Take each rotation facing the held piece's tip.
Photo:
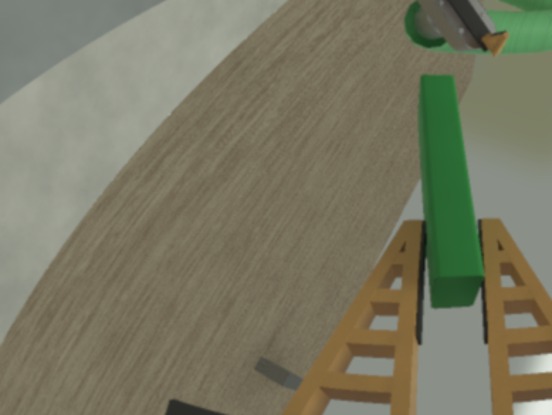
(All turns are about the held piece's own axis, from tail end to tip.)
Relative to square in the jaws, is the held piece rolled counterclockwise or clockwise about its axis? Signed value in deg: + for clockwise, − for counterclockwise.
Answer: -8
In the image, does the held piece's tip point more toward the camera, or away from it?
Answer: away
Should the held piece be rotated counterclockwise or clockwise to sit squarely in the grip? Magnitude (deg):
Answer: clockwise, 8°
